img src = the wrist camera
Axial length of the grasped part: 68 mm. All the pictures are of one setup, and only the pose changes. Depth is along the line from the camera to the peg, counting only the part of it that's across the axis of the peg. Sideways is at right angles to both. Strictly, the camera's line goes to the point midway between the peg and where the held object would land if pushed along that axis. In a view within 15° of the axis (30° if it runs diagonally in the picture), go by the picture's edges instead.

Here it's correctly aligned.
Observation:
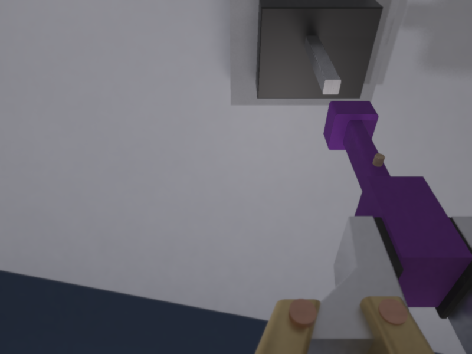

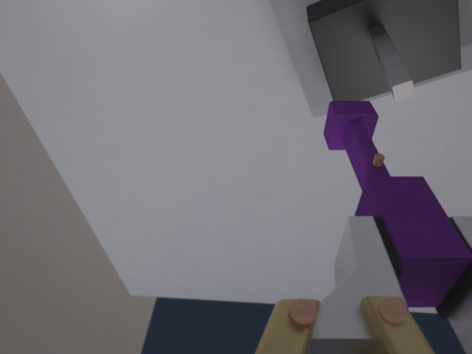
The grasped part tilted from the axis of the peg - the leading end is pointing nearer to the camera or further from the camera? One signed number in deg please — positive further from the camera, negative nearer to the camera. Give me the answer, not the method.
0
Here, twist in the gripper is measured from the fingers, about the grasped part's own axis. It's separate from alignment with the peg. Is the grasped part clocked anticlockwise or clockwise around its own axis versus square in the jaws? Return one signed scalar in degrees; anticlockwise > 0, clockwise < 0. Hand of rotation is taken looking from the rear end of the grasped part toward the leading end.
0
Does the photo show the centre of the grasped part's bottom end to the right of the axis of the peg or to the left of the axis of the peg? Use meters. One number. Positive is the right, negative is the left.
-0.021
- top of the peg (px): (403, 91)

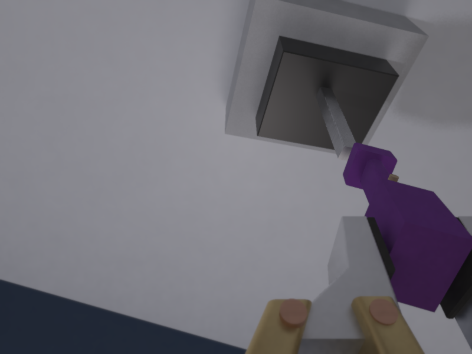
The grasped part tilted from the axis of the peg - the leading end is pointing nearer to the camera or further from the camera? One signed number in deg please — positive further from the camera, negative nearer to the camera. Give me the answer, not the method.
22
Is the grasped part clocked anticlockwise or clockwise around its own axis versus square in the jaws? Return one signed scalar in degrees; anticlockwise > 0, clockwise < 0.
-12
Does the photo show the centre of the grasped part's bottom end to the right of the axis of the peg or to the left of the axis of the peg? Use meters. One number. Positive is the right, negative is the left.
0.005
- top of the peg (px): (348, 154)

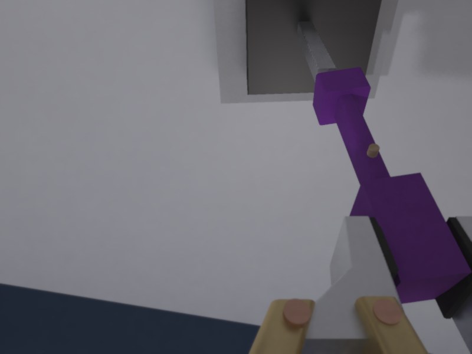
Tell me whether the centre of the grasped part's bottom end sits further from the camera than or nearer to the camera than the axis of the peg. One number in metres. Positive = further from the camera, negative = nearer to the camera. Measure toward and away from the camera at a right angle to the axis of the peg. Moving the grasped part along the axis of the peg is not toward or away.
-0.001
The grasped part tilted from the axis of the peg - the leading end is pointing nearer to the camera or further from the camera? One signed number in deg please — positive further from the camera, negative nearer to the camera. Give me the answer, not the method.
-15
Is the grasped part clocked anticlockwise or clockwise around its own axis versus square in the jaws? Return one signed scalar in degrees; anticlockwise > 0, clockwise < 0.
5
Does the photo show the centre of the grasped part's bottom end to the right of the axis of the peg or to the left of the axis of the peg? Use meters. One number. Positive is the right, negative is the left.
0.001
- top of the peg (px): (326, 77)

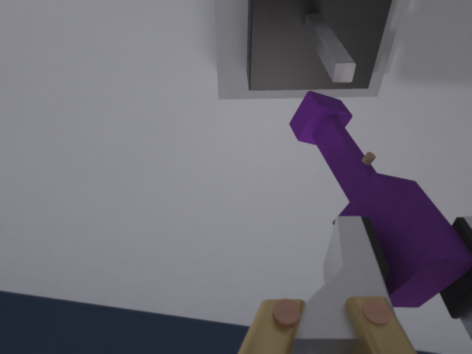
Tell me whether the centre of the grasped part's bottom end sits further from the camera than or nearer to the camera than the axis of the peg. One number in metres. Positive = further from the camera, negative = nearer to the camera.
0.008
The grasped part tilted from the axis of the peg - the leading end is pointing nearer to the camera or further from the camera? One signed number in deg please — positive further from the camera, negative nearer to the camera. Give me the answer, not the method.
-7
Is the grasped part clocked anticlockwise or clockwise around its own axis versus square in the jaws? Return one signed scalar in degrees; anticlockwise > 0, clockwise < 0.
-23
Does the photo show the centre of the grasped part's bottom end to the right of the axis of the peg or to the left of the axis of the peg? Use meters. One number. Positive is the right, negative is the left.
-0.014
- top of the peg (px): (344, 72)

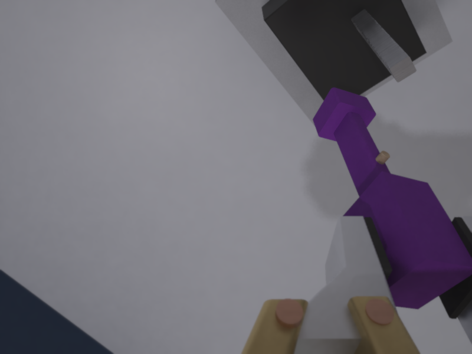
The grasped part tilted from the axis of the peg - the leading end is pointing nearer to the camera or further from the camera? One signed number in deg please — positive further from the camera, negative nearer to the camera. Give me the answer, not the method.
-5
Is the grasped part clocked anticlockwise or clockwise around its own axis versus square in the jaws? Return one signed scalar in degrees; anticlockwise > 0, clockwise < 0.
-20
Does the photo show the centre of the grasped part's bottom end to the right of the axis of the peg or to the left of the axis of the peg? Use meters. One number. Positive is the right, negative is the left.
-0.023
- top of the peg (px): (403, 69)

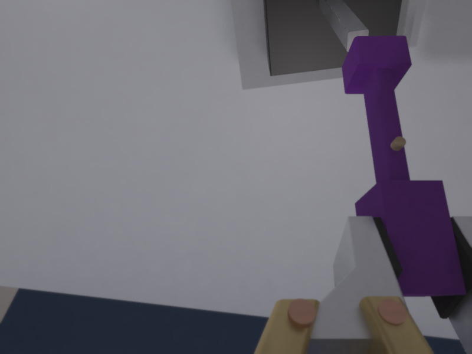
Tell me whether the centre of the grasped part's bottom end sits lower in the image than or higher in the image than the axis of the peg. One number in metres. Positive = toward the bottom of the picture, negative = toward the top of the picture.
-0.002
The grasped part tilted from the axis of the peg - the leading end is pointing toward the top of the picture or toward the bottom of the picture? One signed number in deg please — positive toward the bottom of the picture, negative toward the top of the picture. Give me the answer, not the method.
-29
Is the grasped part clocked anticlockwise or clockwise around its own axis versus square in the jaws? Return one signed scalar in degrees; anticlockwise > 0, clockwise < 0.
1
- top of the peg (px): (357, 40)

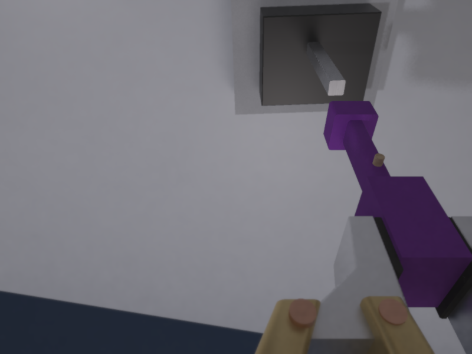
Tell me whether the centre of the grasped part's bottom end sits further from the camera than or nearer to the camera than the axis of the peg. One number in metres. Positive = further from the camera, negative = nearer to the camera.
-0.002
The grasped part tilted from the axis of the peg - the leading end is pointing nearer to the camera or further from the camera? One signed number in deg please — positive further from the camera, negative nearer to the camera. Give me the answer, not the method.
-2
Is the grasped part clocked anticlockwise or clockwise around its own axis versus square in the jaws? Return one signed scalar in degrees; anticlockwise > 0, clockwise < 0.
0
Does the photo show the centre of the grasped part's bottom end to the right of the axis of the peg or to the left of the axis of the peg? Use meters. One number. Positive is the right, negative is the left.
-0.003
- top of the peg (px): (336, 88)
